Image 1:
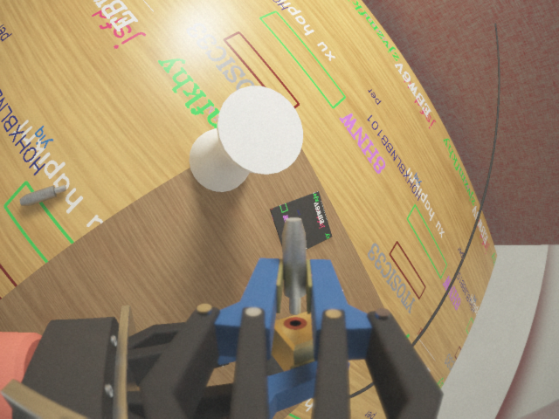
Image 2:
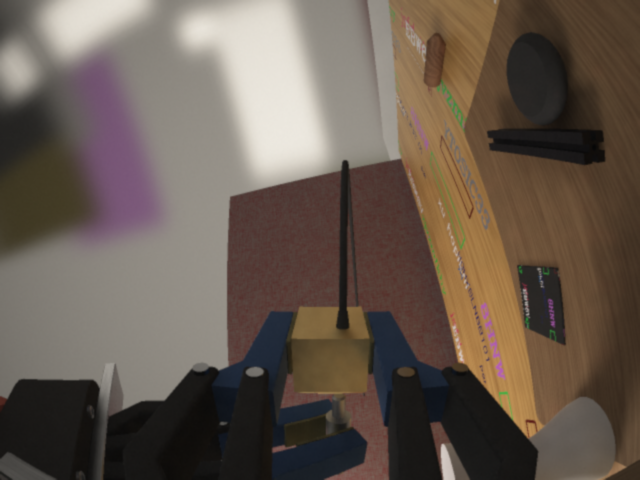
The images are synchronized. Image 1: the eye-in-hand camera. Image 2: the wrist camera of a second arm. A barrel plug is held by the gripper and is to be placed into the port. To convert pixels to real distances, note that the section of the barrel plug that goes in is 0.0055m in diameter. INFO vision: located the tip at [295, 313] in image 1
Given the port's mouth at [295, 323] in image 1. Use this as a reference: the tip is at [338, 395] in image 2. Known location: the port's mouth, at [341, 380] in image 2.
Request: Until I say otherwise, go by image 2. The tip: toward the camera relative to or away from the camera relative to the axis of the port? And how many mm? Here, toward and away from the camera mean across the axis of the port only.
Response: 1 mm toward
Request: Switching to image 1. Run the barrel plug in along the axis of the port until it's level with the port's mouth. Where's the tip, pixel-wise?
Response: [295, 324]
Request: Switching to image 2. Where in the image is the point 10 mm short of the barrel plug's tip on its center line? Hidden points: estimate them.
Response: [338, 414]
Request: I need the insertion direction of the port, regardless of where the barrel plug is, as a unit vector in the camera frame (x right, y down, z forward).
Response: [0.00, -0.99, -0.13]
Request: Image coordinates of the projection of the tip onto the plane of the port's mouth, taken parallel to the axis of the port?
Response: [339, 381]
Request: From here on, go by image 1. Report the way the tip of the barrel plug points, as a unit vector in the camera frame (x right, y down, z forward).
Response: [0.02, 0.99, 0.17]
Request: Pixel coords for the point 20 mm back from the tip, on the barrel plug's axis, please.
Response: [294, 275]
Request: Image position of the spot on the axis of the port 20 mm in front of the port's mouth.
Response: [294, 287]
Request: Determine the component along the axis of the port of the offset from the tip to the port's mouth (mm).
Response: 7
